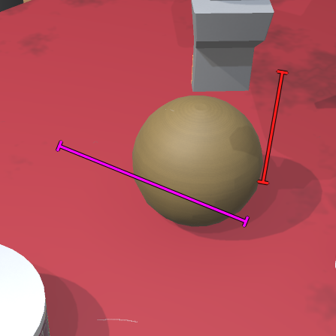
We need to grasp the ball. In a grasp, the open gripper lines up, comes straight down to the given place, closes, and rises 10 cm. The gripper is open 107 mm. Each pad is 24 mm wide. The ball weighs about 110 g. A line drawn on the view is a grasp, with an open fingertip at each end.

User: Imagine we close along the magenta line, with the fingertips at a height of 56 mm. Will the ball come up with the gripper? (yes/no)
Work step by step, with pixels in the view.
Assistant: Open fingertips: (59, 145) and (245, 221)
Way in: clear.
Between the pads: nothing. They close 9 mm to the side of it.
Answer: no
